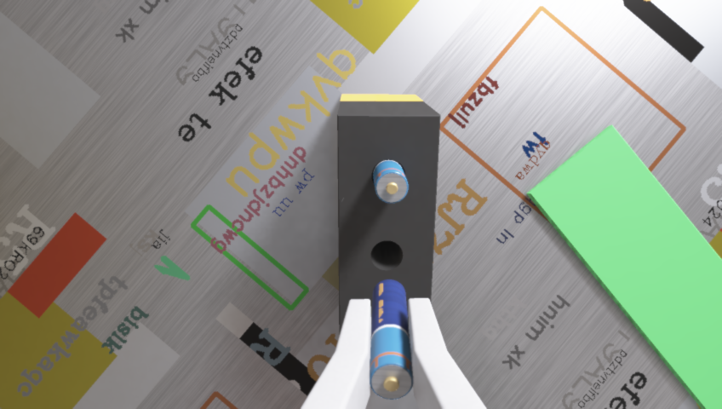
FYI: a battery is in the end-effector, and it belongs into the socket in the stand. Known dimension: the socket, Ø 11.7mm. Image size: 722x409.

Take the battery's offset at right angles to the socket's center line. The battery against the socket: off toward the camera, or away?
away
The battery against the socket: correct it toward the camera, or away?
toward the camera
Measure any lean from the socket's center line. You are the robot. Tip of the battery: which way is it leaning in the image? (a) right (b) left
a
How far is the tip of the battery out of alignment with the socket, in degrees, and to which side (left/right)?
3 degrees, right
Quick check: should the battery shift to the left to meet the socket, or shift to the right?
It should shift to the right.
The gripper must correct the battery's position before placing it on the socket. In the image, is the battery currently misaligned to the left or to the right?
To the left
